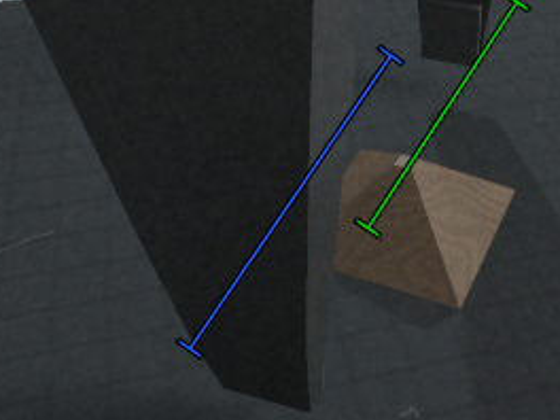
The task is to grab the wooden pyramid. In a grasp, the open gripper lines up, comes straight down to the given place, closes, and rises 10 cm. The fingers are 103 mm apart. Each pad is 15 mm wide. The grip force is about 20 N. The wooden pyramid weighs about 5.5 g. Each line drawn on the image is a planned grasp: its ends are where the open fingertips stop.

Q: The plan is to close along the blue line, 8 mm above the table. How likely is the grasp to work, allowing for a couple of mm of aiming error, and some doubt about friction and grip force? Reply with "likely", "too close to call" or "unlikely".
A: unlikely
